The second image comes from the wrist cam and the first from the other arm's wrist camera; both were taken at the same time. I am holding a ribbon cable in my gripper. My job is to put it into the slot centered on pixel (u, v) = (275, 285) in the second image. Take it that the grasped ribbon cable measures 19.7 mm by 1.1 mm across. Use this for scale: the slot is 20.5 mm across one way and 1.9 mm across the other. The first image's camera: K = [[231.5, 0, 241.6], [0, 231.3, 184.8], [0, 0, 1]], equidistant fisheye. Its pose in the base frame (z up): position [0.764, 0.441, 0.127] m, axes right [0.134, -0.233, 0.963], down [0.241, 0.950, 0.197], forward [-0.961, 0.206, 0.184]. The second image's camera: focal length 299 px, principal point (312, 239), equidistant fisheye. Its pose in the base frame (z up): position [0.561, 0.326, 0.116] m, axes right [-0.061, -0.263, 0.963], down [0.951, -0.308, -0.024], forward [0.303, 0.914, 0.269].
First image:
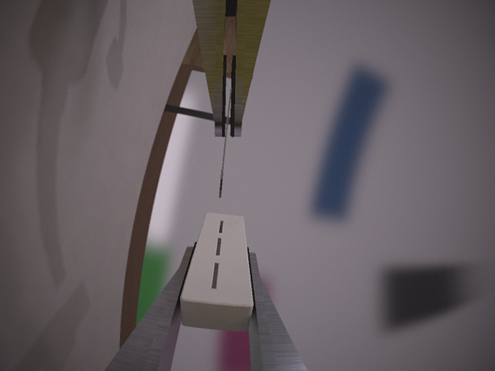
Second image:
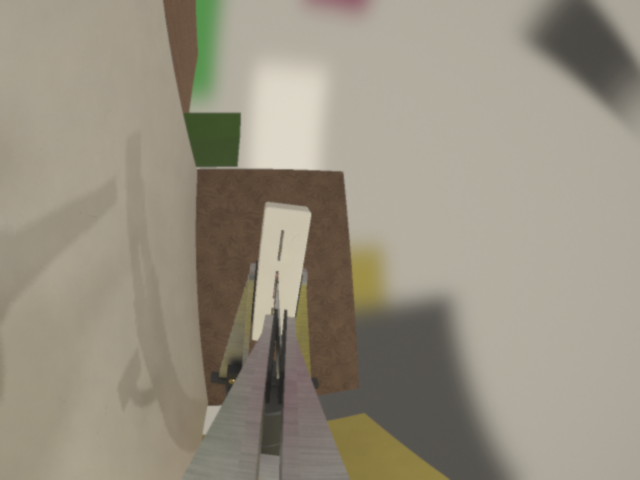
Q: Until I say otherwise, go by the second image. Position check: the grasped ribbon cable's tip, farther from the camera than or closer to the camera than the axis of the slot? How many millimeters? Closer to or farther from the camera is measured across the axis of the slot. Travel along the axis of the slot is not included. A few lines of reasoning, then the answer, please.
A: The second image: tip at (275, 288), slot at (275, 285)
The first image: tip at (220, 191), slot at (218, 245)
Let g be the gap along the axis, d the offset away from the second image's camera, and s the offset to the right in the second image
s ≈ 0.1 mm
In the second image it looks 1.9 mm out along the axis: 0.45 g + 0.89 d = 1.9
In the first image it looks 30.8 mm out along the axis: 0.88 g - 0.47 d + 0.08 s = 30.8
Solving: g = 28.4 mm, d = -12.2 mm
=> closer, 12.2 mm
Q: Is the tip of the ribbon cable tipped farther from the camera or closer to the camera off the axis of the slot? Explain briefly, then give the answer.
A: Tip at (275, 288)
50 mm back along its center line: (278, 352)
If it were straight, that would be at (280, 343)
The difference has a component of 9.1 px farther from the camera
At about 1.84 px/mm, that's 9.1 / 1.84 = 4.9 mm
Its rear end leans asin(4.9 / 50) = 6° that way, so its tip points closer to the camera
=> closer
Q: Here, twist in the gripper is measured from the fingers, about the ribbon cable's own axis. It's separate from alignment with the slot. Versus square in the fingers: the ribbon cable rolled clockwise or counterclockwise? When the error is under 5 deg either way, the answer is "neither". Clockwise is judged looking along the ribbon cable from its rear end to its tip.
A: neither
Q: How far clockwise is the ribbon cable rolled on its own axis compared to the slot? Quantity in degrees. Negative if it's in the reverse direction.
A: -2
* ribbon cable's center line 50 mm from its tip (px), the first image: (229, 101)
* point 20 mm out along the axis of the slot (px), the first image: (221, 212)
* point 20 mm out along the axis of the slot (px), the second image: (276, 299)
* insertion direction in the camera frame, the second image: [-0.15, -0.31, 0.94]
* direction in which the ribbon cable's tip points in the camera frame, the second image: [-0.13, -0.40, 0.91]
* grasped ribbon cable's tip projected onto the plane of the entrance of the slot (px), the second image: (274, 268)
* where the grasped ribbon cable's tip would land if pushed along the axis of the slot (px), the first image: (216, 236)
